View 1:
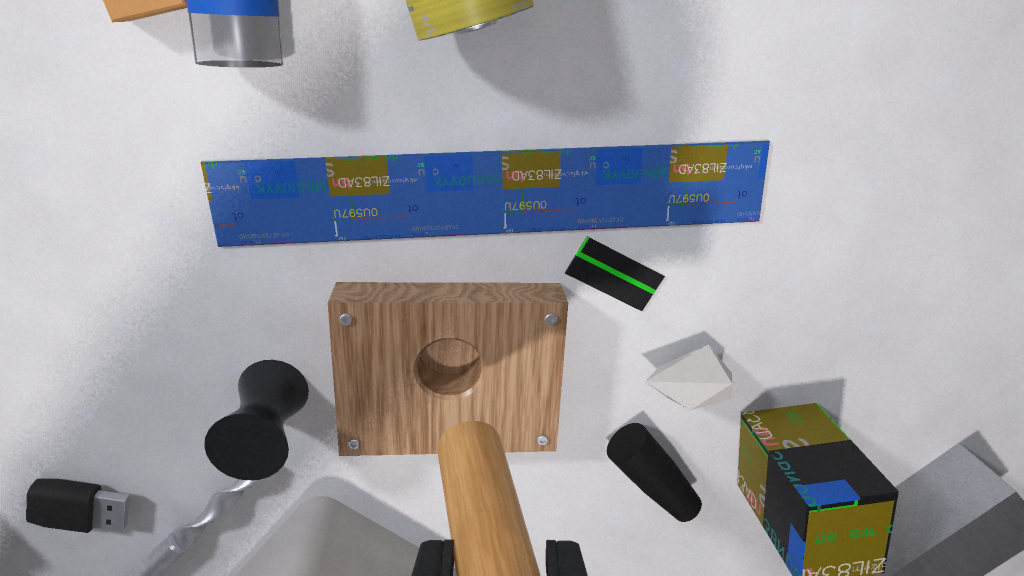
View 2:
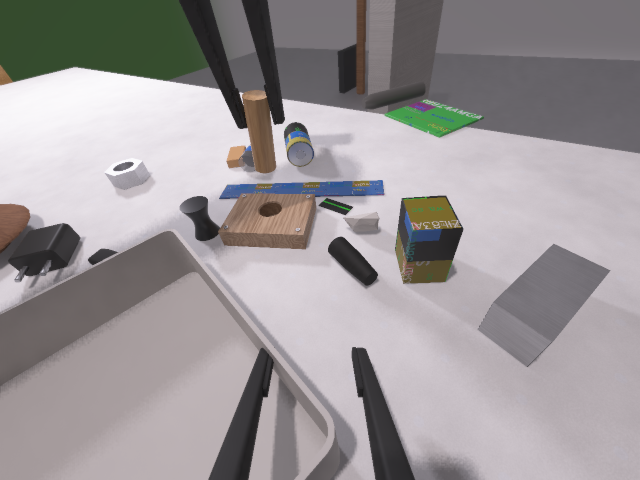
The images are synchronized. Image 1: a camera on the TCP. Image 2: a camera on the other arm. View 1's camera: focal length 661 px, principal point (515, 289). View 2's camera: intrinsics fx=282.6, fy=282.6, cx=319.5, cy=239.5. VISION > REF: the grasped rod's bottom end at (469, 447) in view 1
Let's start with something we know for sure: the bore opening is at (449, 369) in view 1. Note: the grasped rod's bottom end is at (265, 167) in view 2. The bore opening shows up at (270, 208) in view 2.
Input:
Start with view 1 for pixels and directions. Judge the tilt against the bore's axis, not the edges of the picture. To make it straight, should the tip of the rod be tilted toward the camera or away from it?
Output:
The tip should be tilted 3° away from the camera.
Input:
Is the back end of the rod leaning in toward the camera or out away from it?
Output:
away
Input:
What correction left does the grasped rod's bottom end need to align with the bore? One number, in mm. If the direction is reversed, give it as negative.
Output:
5.4
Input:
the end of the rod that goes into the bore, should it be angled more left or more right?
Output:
right
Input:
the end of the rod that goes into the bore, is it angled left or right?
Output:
left
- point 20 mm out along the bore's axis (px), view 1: (449, 402)
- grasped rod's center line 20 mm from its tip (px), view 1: (481, 498)
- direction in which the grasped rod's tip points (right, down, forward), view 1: [-0.20, -0.44, 0.88]
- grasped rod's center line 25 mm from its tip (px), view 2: (261, 139)
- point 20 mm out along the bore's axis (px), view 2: (265, 190)
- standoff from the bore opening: 43.3 mm
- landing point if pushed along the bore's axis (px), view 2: (276, 208)
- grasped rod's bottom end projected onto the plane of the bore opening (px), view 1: (465, 368)
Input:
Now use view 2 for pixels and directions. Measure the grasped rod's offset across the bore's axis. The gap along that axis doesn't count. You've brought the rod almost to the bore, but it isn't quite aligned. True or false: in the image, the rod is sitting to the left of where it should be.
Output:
False
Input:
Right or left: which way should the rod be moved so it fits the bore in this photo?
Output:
left
